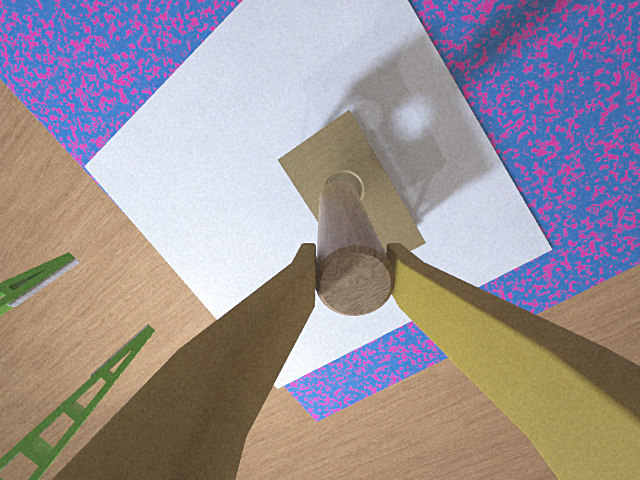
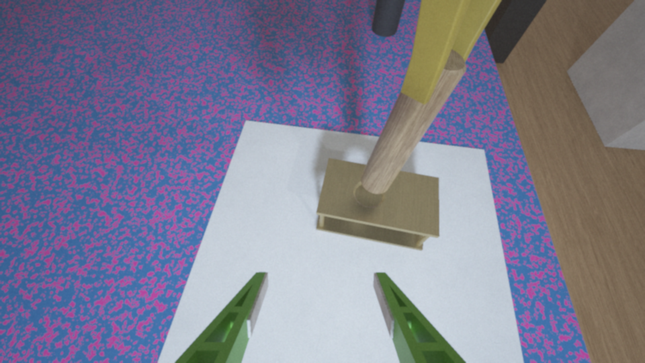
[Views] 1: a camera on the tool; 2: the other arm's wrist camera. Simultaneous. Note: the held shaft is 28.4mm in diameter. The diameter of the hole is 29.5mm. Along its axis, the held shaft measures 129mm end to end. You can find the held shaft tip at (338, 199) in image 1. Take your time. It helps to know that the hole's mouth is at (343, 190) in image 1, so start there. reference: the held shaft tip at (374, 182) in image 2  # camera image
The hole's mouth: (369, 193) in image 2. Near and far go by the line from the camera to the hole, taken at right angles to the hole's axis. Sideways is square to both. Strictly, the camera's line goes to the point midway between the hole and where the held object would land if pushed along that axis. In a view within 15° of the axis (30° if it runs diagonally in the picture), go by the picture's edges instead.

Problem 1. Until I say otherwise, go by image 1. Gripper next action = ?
Swing the held shaft's back end 7 degrees to the left and 2 degrees toward the top of the picture, pivoting on its tip. Move the held shaft 1.9 mm to the right and 1.5 mm toward the top of the picture. Then slide it straight in.
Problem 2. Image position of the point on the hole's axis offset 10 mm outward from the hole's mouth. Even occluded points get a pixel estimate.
(343, 193)
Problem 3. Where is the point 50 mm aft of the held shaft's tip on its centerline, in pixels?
(342, 218)
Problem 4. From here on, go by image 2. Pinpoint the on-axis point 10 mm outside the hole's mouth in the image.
(371, 188)
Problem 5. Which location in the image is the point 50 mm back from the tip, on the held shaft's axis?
(393, 148)
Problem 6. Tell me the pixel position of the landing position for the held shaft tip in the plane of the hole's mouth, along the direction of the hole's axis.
(369, 195)
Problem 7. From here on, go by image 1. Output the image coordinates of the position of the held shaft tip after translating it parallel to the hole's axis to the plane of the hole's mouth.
(341, 192)
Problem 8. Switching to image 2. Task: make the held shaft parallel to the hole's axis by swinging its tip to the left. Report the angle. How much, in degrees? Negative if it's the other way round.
-5
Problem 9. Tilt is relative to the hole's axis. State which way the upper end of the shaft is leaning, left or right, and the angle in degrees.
Right, 5 degrees
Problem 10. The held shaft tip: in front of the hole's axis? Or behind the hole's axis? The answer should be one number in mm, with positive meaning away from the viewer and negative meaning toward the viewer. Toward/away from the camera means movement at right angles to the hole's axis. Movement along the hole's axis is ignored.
-2.3
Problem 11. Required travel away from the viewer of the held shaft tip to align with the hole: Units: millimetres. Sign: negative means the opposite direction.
2.3
